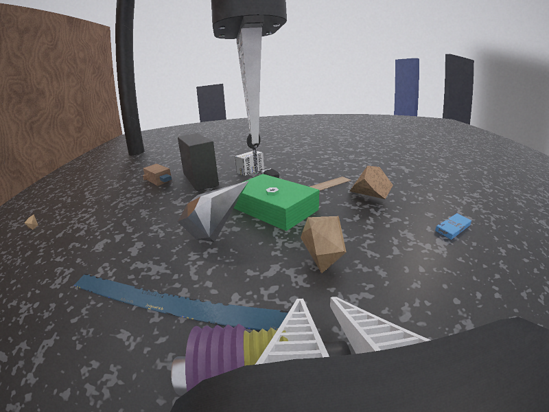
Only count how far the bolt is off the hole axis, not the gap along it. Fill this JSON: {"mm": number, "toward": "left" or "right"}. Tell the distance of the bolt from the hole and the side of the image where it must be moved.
{"mm": 13.3, "toward": "right"}

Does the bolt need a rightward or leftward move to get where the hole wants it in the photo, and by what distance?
Rightward, 13.3 mm

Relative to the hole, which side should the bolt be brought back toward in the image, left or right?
Right
